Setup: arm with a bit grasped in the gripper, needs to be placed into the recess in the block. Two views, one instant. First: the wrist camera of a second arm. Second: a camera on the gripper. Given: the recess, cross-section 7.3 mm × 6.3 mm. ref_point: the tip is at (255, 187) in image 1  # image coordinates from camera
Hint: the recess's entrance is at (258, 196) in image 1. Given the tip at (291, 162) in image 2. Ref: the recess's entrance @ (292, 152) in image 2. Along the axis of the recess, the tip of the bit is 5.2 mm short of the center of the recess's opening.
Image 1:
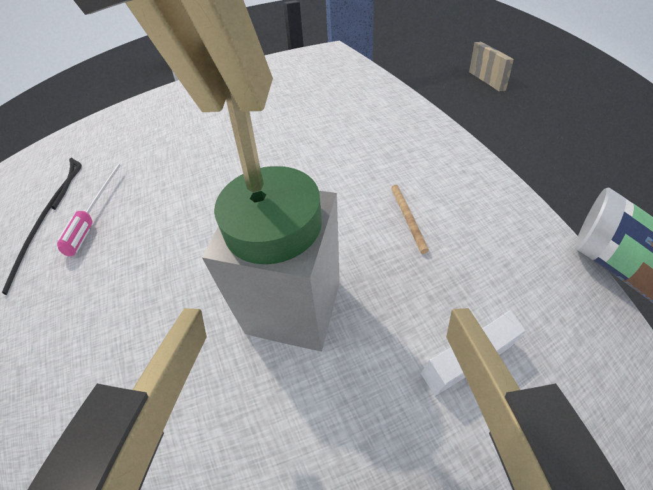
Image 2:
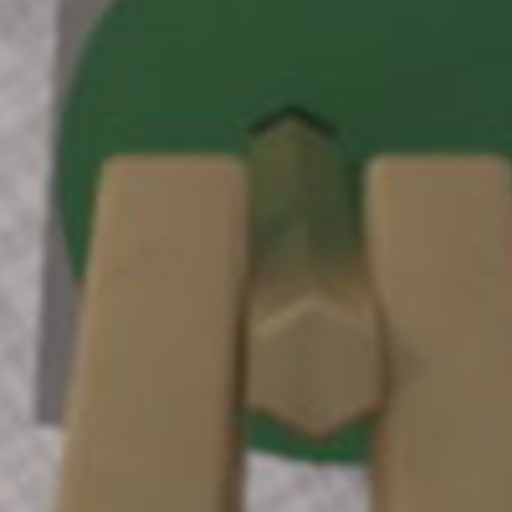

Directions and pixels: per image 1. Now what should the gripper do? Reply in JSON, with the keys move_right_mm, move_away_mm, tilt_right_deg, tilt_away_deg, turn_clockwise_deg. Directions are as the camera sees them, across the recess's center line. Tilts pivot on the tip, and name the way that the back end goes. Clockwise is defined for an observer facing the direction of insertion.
{"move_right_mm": 0.0, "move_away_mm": -0.1, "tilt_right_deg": -1, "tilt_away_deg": 1, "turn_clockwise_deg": 3}
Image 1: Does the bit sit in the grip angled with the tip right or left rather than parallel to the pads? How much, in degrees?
Left, 1 degree
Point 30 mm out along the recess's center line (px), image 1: (243, 136)
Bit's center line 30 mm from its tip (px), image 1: (241, 124)
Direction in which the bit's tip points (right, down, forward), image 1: [0.03, 0.62, 0.79]
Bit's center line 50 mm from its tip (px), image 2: (307, 302)
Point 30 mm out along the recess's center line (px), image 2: (290, 219)
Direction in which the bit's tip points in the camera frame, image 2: [-0.02, 0.05, 1.00]
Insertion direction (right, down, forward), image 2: [0.00, 0.05, 1.00]
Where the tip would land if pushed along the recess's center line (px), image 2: (291, 152)
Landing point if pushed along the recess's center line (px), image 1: (257, 196)
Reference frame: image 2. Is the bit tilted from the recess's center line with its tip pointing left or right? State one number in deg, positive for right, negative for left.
-1
